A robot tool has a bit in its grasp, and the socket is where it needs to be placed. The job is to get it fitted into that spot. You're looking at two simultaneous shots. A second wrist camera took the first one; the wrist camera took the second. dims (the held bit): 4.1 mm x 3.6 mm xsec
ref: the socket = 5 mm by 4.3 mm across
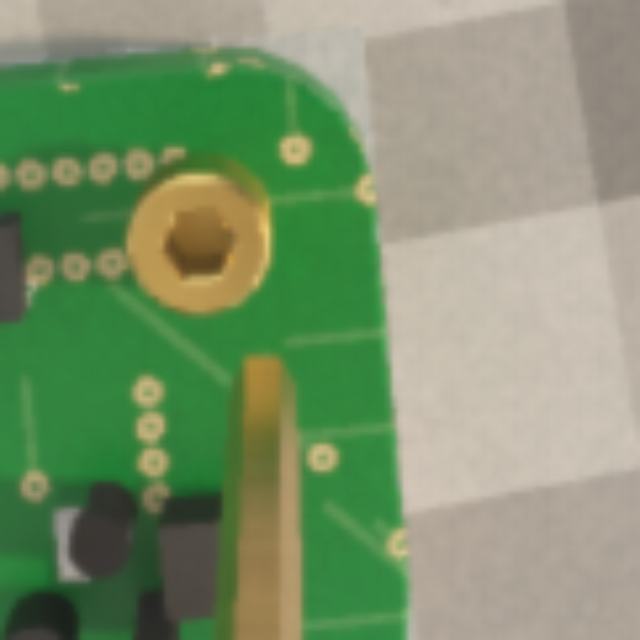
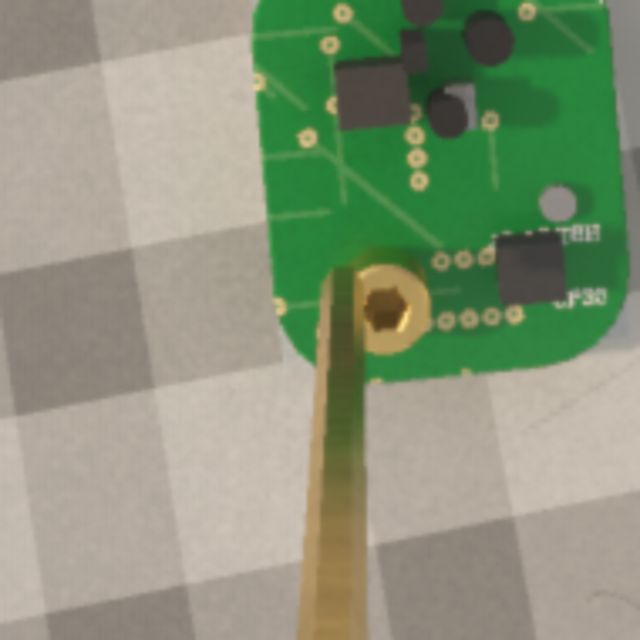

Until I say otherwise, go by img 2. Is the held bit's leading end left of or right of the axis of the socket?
Left
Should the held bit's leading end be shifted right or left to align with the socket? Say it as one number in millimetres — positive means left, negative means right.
-4.2
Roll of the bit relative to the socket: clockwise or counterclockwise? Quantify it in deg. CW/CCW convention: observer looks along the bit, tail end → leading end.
6° clockwise
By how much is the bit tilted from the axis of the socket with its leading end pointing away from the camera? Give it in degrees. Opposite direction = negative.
0
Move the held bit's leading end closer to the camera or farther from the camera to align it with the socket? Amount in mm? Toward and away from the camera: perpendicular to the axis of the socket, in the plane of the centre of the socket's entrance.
6.3 mm farther
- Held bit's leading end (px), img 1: [263, 385]
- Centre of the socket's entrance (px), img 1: [198, 246]
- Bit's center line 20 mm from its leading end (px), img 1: [260, 522]
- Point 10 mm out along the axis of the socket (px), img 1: [192, 295]
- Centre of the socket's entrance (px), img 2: [385, 310]
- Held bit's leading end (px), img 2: [343, 284]
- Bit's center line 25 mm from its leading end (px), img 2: [339, 409]
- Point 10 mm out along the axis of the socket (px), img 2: [387, 353]
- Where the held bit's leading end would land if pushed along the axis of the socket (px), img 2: [343, 252]
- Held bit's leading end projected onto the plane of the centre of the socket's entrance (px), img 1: [264, 338]
